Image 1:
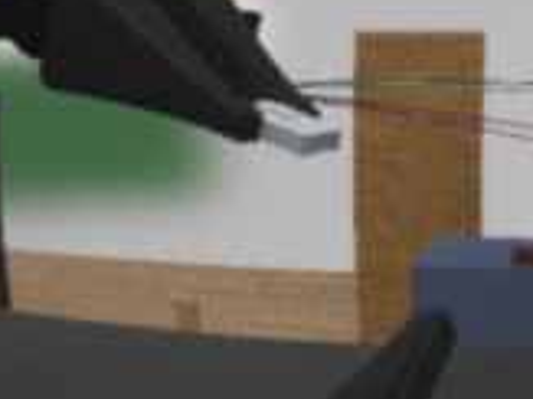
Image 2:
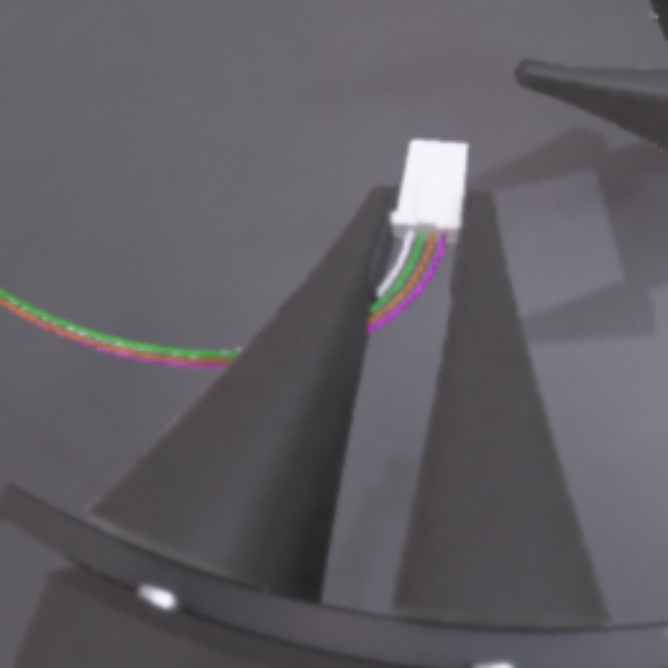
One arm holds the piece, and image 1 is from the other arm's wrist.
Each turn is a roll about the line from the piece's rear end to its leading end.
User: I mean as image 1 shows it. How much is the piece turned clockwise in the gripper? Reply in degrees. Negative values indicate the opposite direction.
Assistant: -6
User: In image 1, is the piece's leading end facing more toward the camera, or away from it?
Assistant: Toward
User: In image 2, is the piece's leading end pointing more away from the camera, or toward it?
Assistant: Away
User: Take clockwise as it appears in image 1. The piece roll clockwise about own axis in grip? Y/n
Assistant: No
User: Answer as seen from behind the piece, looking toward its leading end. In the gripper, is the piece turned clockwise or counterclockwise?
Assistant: Clockwise
